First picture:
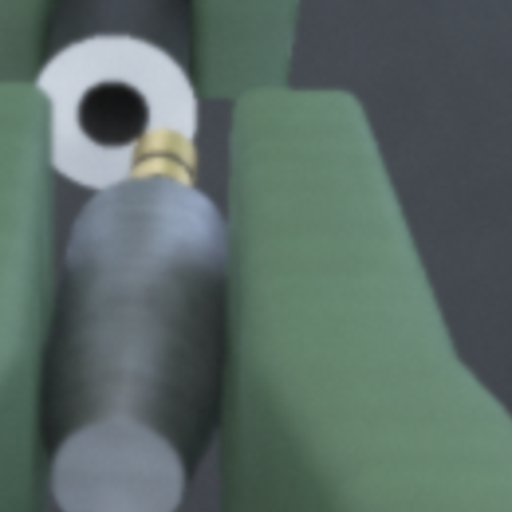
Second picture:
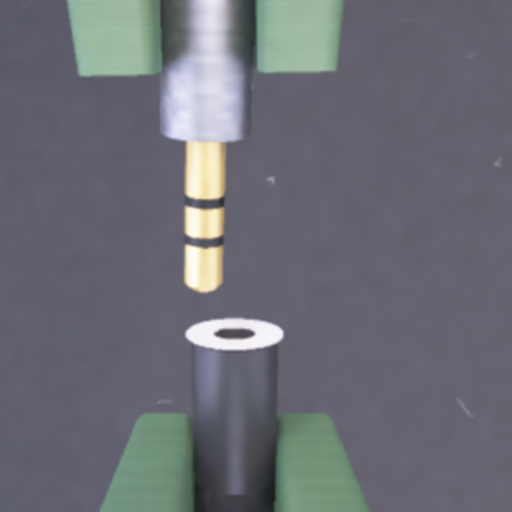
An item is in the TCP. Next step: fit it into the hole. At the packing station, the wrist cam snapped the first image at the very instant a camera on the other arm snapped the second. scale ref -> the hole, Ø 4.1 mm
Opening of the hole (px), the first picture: [113, 114]
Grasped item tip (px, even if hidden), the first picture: [164, 155]
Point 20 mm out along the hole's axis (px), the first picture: [97, 273]
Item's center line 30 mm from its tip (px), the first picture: [129, 393]
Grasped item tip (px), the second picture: [203, 287]
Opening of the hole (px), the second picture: [234, 333]
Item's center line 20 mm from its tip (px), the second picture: [207, 58]
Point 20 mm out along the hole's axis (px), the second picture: [234, 112]
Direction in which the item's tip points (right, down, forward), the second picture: [-0.03, 0.88, 0.48]
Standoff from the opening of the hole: 4 mm
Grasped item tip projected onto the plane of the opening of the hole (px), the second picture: [203, 332]
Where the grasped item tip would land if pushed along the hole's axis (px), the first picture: [165, 124]

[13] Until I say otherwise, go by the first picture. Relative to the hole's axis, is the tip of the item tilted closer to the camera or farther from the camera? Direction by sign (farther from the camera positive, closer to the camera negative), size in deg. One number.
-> 4

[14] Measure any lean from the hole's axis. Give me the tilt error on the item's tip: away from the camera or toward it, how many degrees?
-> Away from the camera, 4°

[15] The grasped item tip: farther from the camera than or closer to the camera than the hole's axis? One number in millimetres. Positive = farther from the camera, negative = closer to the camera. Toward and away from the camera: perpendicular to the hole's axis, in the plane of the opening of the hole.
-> 0

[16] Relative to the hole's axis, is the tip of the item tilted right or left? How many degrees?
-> Right, 2°

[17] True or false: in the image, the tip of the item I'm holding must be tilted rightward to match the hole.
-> False

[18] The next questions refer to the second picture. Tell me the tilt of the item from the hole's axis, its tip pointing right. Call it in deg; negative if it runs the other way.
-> -2

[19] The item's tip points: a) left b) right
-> a

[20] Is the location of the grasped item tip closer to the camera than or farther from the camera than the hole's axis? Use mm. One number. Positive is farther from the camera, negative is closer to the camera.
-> 1
